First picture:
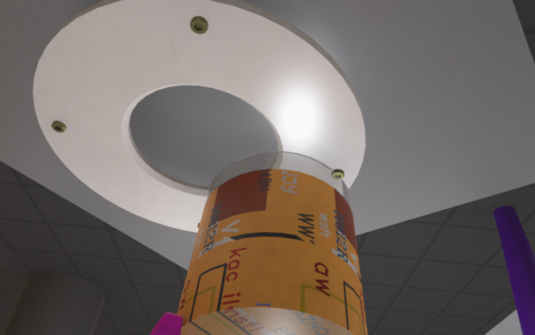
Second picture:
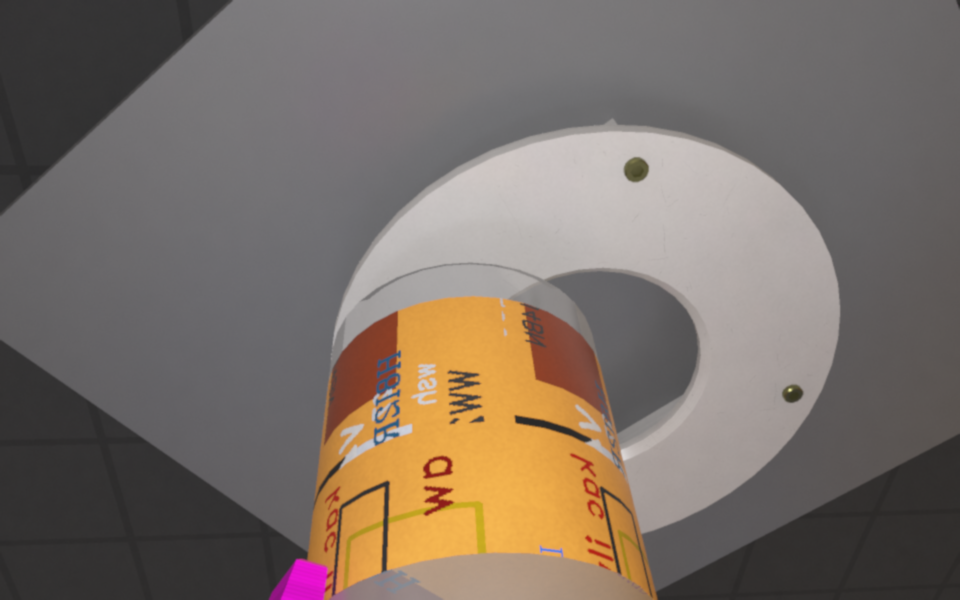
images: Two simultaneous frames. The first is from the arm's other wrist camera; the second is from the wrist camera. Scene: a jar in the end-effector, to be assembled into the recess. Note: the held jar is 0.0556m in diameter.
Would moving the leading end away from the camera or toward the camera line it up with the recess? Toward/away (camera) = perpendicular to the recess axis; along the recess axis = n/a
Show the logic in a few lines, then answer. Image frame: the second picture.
The second picture: leading end at (463, 357), recess at (586, 378)
The first picture: leading end at (278, 204), recess at (202, 148)
Let g be the gap along the axis, d the offset away from the second picture's camera, and s the offset to the right in the second picture
s ≈ -26.2 mm
In the second picture it looks -11.9 mm out along the axis: 0.64 g + 0.76 d + 0.08 s = -11.9
In the first picture it looks 13.6 mm out along the axis: 0.75 g - 0.58 d + 0.31 s = 13.6
Solving: g = 11.5 mm, d = -22.6 mm
Answer: Away

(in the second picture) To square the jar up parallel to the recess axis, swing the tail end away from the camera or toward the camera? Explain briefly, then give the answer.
If it were straight, the jar would be seen about 37° from end-on
It's seen about 46° from end-on
Its tail end leans 46 - 37 = 9° away from the camera, so its leading end points toward the camera
Answer: Toward

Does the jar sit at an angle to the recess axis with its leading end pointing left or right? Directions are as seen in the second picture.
Right

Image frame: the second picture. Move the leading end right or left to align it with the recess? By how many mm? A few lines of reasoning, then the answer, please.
Leading end at (463, 357), recess at (586, 378)
Gap along the axis ≈ 11.6 mm
Pushed straight in, it lands at (460, 327)
Its miss has a component of 111.6 px left
Scale that way ≈ 4.25 px/mm
Offset = 111.6 / 4.25 = 26.3 mm
Answer: Right, 26.3 mm
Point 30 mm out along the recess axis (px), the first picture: (186, 213)
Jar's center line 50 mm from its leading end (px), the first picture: (271, 322)
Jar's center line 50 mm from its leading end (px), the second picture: (477, 573)
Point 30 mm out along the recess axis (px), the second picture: (614, 466)
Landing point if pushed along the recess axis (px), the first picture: (280, 181)

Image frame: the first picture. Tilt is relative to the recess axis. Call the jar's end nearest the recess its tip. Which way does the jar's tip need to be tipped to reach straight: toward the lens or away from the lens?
Toward the lens, by 9°.

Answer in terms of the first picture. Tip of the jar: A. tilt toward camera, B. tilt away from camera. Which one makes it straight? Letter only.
A

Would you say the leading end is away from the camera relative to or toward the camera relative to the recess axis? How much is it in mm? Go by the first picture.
Away, 11.8 mm

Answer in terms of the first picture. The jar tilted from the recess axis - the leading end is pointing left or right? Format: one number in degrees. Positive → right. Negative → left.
0
